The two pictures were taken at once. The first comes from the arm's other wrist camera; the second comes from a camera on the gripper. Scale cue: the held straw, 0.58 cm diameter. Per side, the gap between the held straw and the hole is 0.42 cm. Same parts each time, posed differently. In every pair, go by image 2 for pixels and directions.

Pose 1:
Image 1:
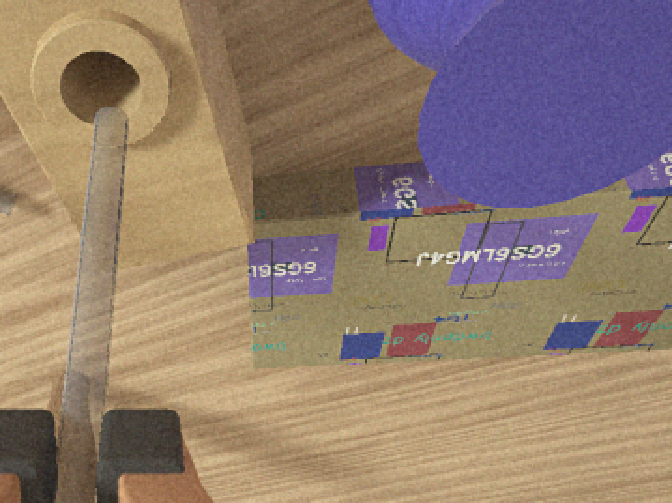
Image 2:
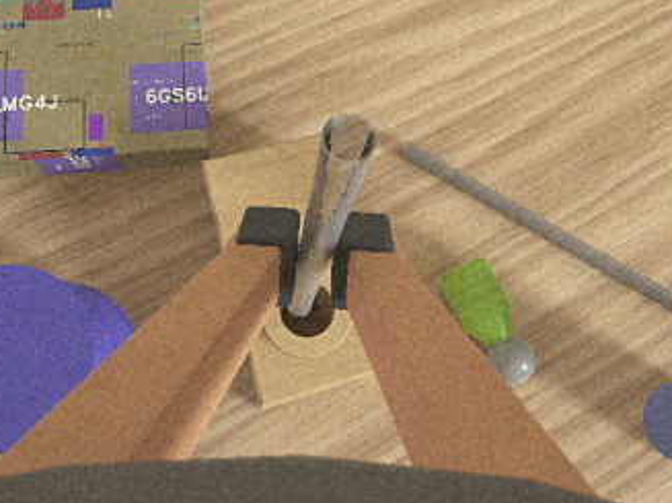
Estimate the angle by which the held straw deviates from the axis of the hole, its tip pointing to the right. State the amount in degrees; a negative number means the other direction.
0
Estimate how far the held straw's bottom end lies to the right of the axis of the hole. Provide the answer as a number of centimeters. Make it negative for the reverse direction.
-0.25
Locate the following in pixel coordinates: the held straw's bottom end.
(299, 304)
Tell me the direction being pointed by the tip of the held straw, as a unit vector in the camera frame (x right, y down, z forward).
[-0.15, 0.33, 0.93]

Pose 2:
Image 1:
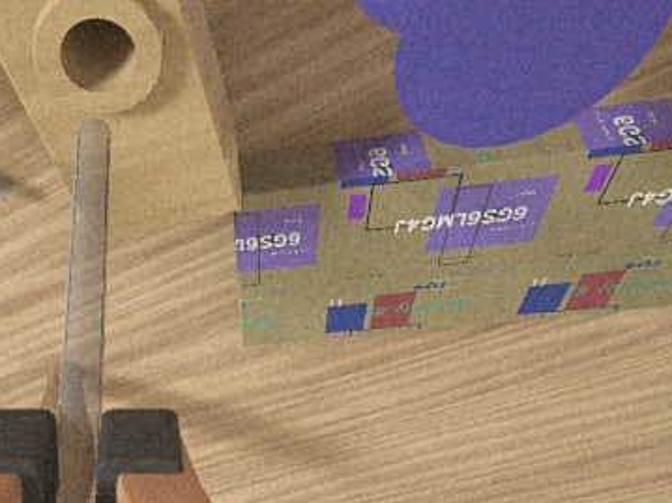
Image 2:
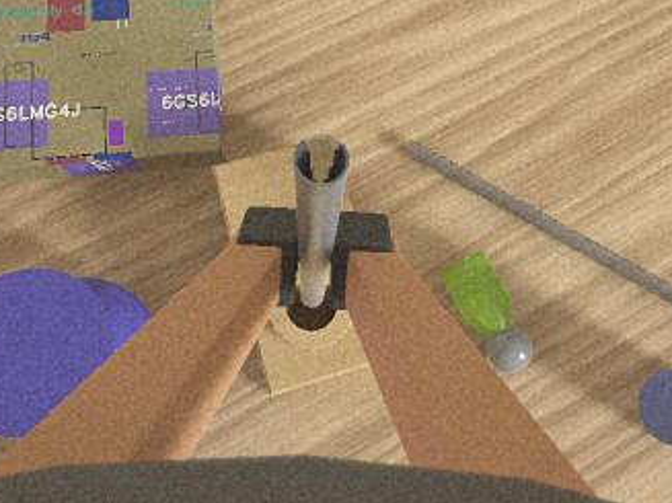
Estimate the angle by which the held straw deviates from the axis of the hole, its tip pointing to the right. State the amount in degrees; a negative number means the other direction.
0
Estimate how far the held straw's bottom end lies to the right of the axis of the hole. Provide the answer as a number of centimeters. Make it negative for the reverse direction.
0.00
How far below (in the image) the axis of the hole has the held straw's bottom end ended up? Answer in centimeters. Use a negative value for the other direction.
0.00
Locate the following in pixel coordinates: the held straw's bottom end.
(312, 295)
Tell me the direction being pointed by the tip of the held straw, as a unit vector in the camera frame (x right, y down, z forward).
[-0.11, 0.29, 0.95]

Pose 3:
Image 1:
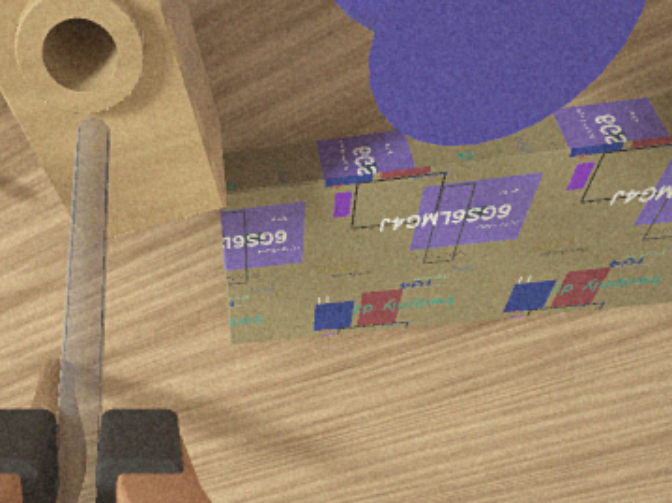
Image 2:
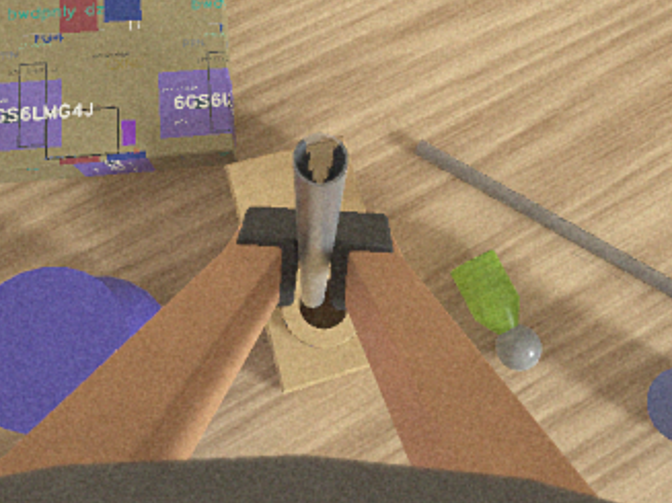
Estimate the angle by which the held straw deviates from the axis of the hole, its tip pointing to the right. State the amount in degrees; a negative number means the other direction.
0
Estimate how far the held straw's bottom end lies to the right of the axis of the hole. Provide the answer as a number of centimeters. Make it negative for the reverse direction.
-0.34
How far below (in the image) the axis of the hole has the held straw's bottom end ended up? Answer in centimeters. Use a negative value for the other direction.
0.07
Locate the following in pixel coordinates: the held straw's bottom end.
(312, 295)
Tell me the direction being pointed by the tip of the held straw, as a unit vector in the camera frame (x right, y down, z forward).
[-0.10, 0.29, 0.95]

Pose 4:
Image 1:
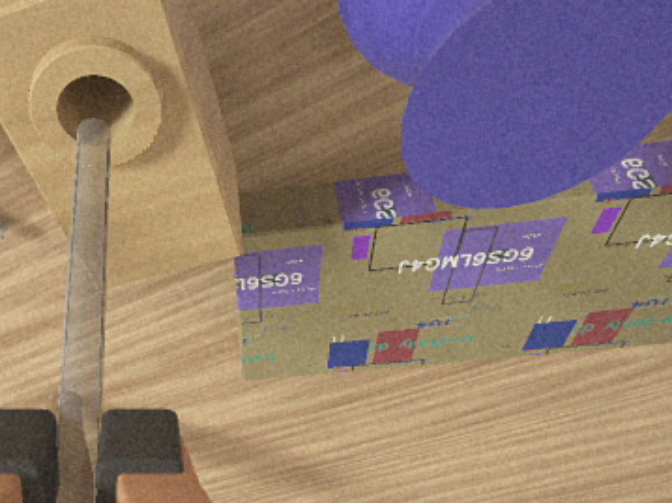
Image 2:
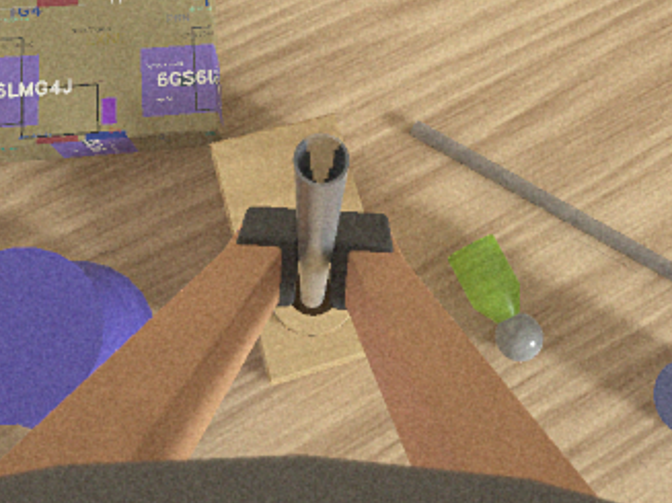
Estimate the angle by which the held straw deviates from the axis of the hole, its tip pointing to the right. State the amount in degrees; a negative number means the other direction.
0
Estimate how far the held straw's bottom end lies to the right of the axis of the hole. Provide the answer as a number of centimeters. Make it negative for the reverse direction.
-0.03
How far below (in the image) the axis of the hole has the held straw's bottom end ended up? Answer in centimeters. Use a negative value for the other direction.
0.31
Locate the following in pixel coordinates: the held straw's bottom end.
(312, 295)
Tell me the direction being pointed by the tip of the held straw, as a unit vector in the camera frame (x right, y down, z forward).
[-0.11, 0.29, 0.95]

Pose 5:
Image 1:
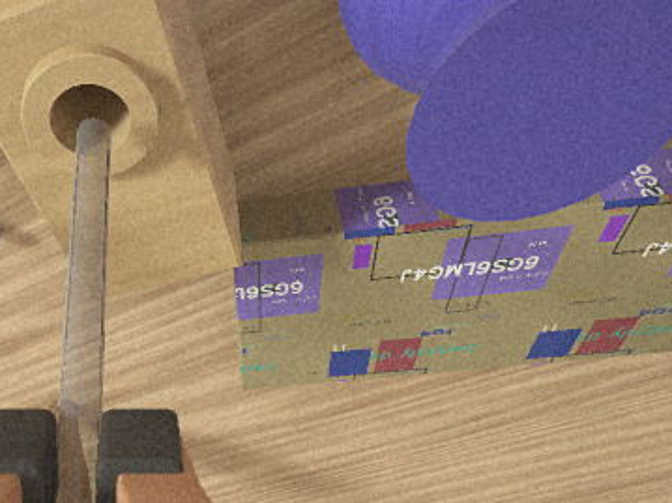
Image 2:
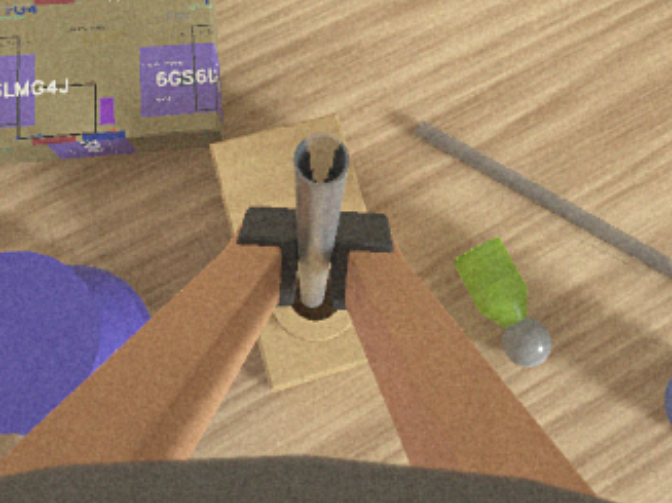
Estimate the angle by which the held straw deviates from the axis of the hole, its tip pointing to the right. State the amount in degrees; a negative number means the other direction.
0
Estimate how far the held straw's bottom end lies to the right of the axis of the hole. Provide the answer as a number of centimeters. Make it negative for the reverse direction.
-0.10
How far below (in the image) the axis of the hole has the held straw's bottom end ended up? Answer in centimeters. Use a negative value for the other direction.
0.14
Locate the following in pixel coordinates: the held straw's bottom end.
(312, 295)
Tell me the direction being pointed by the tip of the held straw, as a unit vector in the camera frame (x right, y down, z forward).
[-0.11, 0.29, 0.95]

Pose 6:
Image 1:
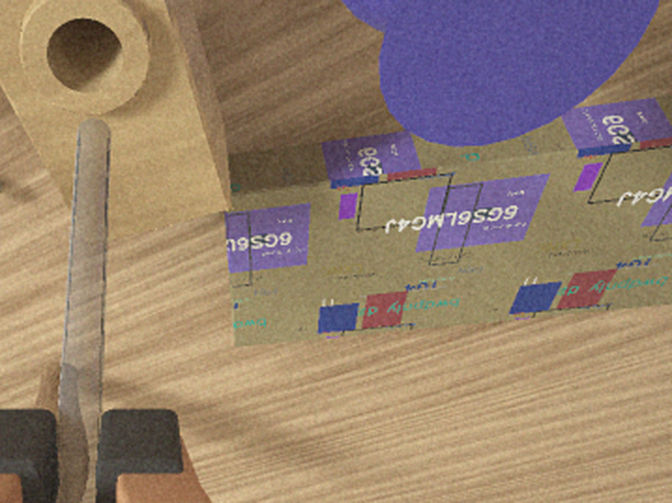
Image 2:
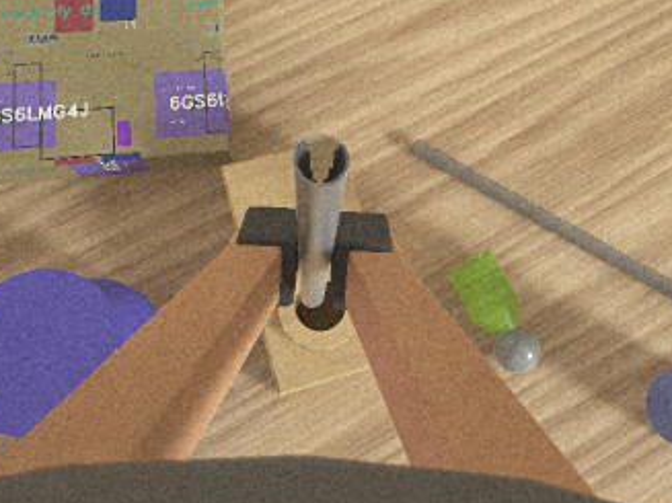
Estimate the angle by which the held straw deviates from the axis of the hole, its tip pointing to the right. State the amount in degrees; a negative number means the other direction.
0
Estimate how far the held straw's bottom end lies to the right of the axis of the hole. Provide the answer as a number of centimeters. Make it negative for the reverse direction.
-0.23
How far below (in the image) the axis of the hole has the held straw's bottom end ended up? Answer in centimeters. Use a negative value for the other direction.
-0.01
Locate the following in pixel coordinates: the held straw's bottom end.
(312, 295)
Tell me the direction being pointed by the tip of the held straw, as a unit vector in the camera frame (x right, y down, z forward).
[-0.11, 0.29, 0.95]
